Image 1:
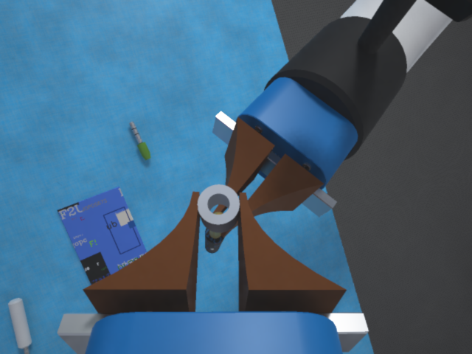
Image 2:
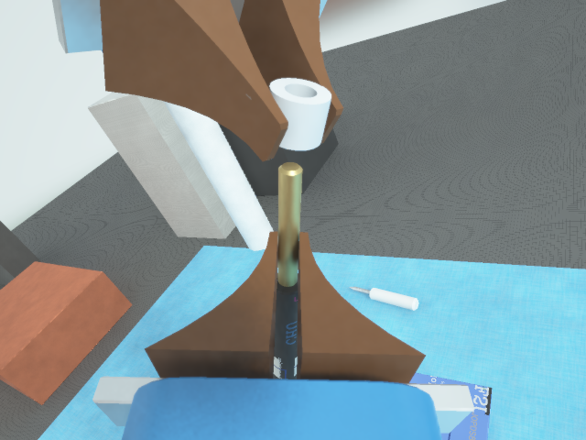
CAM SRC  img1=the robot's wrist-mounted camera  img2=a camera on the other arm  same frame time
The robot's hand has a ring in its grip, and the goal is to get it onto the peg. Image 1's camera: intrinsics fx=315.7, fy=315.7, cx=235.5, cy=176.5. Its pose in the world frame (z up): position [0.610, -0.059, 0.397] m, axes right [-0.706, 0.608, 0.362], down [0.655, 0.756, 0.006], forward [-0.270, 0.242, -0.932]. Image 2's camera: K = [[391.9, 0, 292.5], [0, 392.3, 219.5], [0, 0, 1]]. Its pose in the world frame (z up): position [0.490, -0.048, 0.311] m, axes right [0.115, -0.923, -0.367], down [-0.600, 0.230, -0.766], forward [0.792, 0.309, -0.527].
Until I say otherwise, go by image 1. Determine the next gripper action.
Tilt the ring's tail end 5° right and 7° down in the image, pivoting on its leading end. Shift the ring 0.6 mm down in the image. Then push it straight on.
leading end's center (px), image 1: (219, 214)
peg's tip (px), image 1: (218, 219)
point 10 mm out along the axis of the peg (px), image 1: (219, 215)
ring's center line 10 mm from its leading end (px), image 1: (218, 206)
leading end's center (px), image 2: (292, 136)
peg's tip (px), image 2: (290, 166)
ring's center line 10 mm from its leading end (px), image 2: (298, 101)
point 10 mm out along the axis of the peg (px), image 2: (291, 134)
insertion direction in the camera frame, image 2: [-0.03, 0.79, 0.61]
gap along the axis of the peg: 9.8 mm
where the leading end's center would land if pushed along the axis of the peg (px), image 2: (291, 167)
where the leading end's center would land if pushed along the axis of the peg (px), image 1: (218, 218)

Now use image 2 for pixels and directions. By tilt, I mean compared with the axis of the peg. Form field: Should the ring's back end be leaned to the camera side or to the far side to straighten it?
The back end should be leaned 2° to the far side.

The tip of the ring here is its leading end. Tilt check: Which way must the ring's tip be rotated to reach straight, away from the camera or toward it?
The tip must be rotated 2° toward the camera.

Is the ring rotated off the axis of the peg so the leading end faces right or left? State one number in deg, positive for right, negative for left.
-8

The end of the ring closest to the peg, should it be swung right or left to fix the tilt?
It should be swung right.
